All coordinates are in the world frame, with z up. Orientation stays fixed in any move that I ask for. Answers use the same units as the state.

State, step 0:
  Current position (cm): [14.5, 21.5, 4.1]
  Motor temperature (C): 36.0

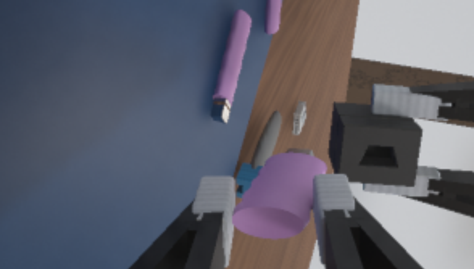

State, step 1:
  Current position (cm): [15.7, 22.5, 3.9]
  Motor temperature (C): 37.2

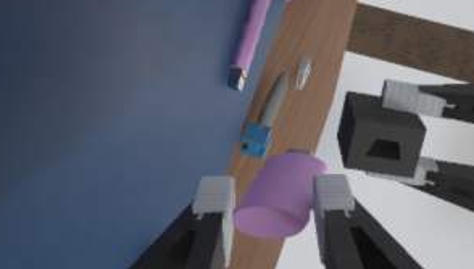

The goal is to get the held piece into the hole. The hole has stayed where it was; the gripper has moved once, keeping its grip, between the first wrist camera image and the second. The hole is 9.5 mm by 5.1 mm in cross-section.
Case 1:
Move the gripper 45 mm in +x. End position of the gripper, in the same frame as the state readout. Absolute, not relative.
[20.2, 22.5, 3.9]
